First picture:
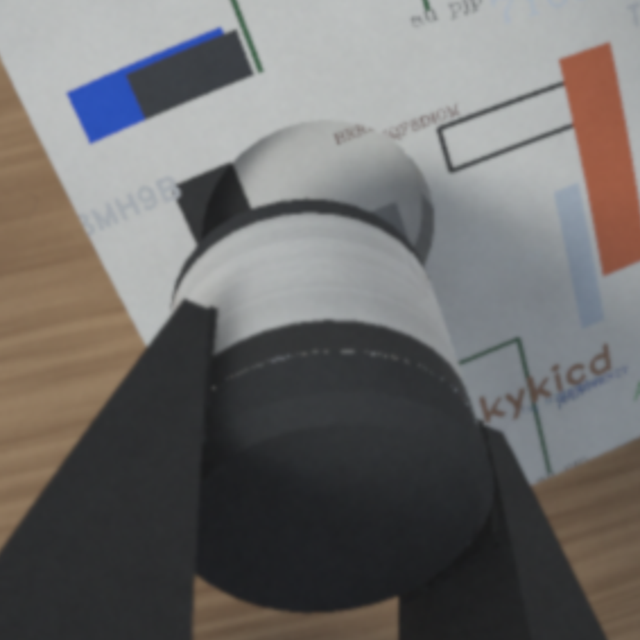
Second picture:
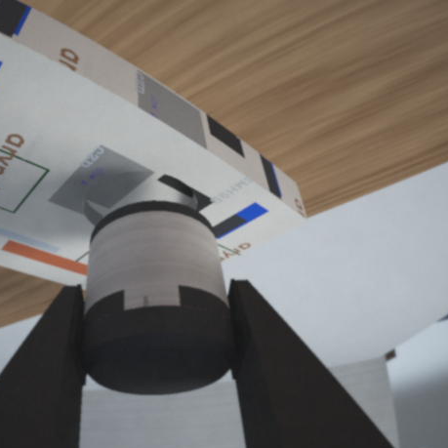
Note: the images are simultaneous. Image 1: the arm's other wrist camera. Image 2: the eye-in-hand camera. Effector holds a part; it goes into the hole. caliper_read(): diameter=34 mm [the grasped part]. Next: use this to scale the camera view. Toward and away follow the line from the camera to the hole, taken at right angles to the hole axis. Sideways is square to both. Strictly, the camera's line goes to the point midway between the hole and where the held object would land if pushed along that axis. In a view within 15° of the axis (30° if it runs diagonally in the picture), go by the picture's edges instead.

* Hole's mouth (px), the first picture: x=320, y=235
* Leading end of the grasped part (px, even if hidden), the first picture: x=300, y=303
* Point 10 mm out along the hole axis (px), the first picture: x=335, y=263
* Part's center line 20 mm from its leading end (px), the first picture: x=314, y=407
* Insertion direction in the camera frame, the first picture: [-0.21, -0.50, 0.84]
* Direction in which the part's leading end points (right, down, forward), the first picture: [-0.11, -0.63, 0.77]
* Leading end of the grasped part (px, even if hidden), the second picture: x=152, y=240
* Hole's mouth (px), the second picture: x=139, y=208
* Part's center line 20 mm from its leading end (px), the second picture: x=156, y=304
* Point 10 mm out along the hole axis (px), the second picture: x=140, y=236
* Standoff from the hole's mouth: 14.8 mm
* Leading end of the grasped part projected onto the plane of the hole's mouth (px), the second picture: x=150, y=197
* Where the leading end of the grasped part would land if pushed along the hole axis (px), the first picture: x=282, y=257
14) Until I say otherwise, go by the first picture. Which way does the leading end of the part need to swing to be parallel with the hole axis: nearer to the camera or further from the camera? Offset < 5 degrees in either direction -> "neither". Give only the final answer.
Further
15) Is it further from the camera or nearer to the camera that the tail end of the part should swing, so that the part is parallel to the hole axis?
Nearer
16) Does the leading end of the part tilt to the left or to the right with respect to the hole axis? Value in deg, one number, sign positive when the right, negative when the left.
+8
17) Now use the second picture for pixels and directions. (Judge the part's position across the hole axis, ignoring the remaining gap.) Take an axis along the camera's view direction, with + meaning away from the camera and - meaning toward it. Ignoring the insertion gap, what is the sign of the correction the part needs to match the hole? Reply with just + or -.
+
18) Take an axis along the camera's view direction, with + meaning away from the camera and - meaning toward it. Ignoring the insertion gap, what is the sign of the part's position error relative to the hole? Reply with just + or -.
-
